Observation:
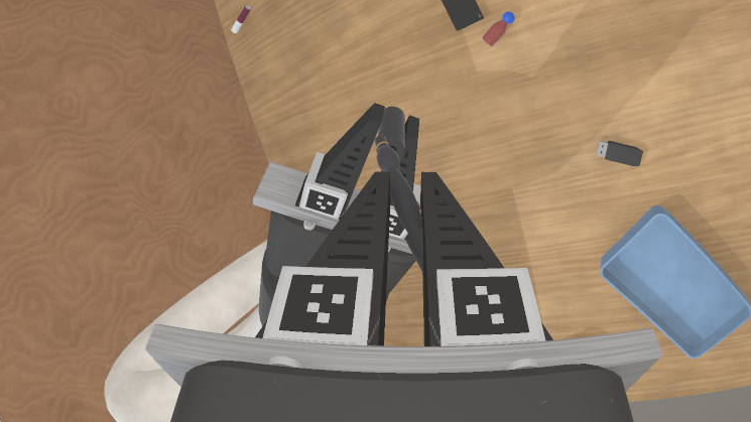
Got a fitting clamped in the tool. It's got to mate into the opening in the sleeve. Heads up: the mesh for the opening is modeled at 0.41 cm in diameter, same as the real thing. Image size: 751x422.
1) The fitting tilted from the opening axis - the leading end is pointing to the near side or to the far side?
Near side
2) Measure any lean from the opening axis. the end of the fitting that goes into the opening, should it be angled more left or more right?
right
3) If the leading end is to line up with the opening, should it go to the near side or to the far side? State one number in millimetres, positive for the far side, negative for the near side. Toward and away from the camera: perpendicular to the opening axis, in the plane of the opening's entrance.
4
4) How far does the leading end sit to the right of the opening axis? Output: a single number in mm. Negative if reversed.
-3
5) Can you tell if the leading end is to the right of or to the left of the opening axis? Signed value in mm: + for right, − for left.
-3
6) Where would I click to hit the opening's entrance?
(390, 151)
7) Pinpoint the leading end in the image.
(380, 139)
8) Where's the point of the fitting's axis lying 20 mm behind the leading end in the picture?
(398, 185)
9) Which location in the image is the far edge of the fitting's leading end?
(379, 144)
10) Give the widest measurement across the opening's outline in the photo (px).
13
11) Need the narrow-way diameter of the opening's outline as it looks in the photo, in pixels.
11
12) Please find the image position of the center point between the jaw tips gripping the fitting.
(405, 186)
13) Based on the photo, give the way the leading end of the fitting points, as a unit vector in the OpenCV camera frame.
[-0.26, -0.71, 0.65]
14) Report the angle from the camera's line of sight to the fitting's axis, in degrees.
41
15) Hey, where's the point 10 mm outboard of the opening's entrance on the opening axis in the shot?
(389, 169)
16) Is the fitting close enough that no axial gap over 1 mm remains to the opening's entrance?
Yes
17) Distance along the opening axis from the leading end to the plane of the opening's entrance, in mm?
1 mm
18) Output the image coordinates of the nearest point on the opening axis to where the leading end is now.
(390, 152)
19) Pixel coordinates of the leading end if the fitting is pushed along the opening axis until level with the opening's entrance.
(380, 138)
